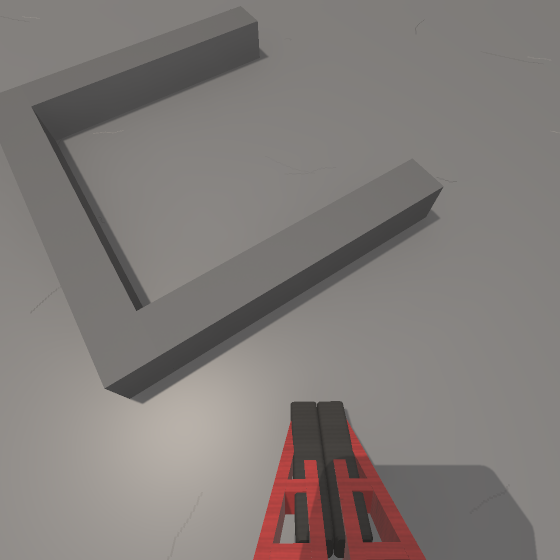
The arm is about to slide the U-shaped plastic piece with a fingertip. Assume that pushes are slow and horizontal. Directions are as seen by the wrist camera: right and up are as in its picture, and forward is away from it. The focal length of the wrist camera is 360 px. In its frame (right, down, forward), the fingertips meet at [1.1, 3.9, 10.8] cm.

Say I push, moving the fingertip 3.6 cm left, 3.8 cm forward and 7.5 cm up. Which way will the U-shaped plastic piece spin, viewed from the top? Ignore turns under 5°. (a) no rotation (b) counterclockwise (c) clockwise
b
